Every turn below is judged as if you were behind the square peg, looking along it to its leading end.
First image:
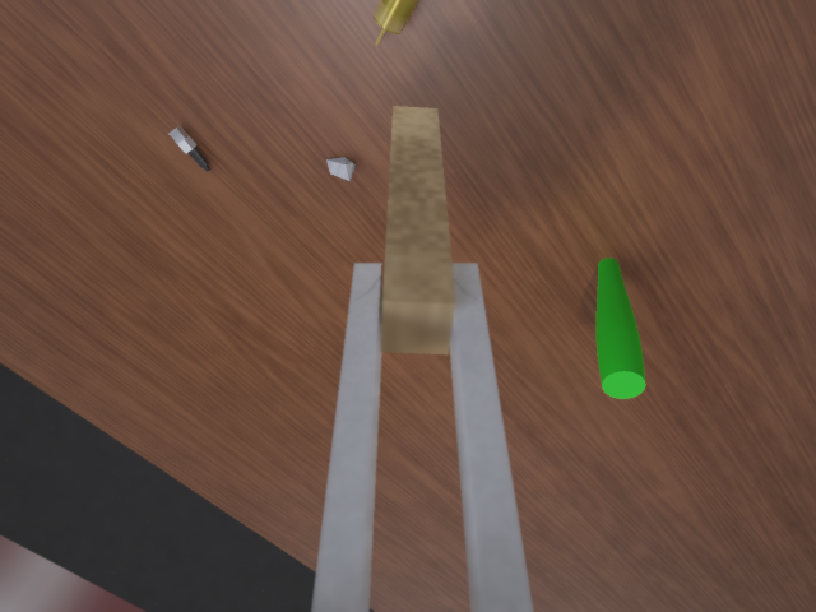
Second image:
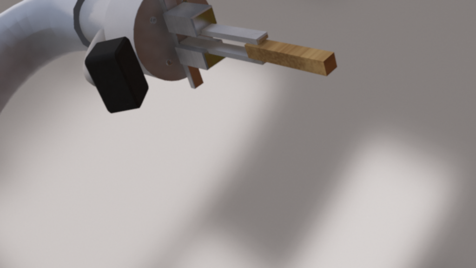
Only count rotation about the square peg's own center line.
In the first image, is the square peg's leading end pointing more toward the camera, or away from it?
Away
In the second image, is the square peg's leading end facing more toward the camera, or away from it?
Toward
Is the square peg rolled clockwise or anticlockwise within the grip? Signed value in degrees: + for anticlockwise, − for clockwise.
-4
